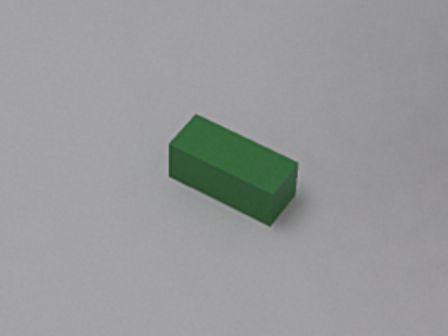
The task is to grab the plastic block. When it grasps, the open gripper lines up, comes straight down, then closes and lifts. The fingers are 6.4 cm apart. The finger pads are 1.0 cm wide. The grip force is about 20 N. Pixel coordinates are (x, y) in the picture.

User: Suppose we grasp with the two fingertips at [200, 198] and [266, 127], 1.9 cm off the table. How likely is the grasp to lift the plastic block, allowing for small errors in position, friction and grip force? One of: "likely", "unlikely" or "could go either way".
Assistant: likely
